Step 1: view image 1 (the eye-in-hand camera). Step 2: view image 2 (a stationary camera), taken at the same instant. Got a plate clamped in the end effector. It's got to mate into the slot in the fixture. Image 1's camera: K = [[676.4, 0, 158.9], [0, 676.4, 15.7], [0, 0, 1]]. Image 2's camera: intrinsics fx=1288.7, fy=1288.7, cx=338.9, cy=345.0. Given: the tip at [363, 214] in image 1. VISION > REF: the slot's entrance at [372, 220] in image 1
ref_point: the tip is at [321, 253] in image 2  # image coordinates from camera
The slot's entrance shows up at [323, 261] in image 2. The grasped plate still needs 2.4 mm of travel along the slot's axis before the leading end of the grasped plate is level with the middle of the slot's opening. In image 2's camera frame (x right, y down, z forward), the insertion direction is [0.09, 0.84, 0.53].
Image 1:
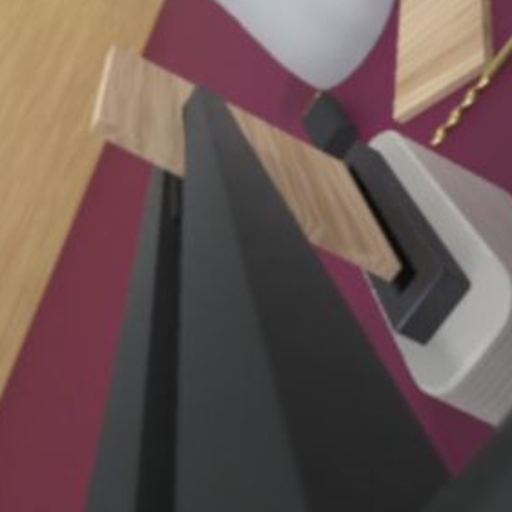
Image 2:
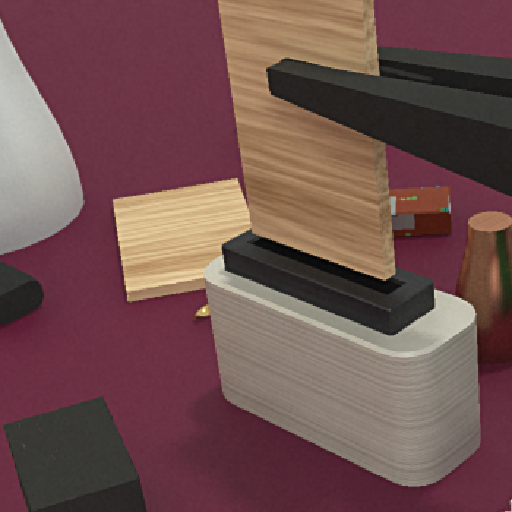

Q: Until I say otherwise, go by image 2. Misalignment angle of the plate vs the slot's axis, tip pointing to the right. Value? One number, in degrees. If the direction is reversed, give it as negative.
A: 0
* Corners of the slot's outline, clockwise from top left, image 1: [350, 164], [415, 273], [399, 294], [339, 180]
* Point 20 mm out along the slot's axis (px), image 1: [304, 185]
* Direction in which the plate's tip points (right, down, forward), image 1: [0.88, 0.47, 0.13]
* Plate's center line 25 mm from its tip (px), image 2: [311, 165]
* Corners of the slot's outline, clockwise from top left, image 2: [250, 241], [265, 233], [402, 283], [387, 293]
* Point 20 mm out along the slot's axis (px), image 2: [315, 192]
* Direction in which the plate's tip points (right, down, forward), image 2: [0.09, 0.84, 0.53]
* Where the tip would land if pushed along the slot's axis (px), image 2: [322, 261]
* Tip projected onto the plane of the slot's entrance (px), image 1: [371, 218]

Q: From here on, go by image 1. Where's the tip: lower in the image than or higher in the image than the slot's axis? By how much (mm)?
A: Higher, 0.3 mm
